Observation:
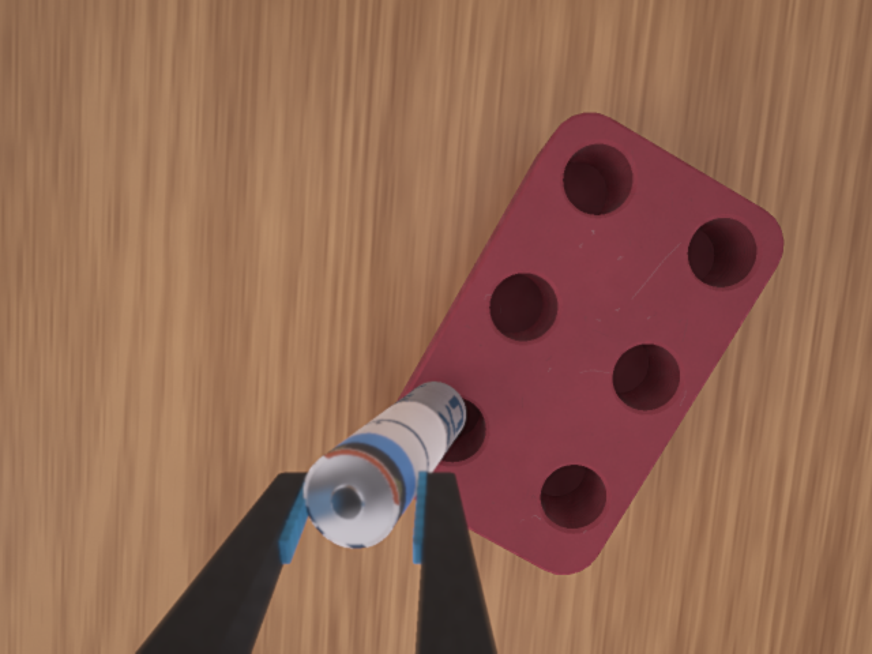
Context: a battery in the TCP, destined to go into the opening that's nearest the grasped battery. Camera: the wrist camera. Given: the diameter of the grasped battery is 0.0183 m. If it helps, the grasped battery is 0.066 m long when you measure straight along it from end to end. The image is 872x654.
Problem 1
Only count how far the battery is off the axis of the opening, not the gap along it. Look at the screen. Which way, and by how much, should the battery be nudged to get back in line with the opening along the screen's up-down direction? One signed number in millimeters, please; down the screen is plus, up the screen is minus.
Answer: +6.4 mm
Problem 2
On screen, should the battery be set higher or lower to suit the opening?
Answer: lower
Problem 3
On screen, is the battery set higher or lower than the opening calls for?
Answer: higher
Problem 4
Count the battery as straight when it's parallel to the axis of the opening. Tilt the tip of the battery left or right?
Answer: Left
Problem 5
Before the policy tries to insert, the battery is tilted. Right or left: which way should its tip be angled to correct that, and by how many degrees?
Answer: Left, 13 degrees
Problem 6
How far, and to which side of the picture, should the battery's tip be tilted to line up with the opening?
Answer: 13° to the left
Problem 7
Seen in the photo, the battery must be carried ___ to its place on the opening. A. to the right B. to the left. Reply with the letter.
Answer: A
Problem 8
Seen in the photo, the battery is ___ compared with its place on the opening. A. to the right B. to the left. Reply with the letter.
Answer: B
